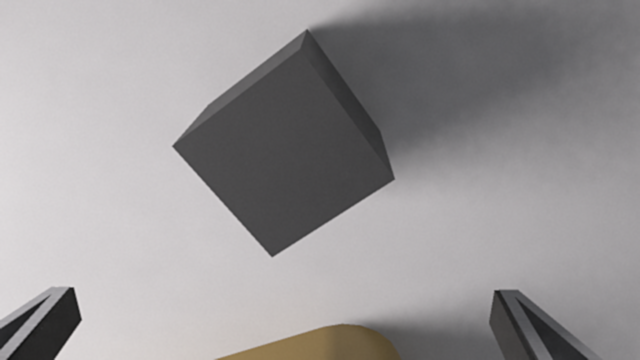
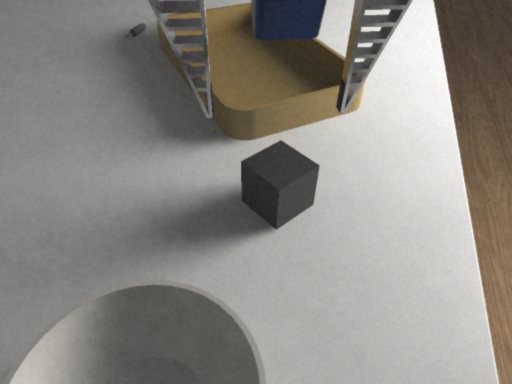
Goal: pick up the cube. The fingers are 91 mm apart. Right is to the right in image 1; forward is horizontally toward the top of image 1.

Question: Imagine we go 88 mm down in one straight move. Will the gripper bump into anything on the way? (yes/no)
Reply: yes
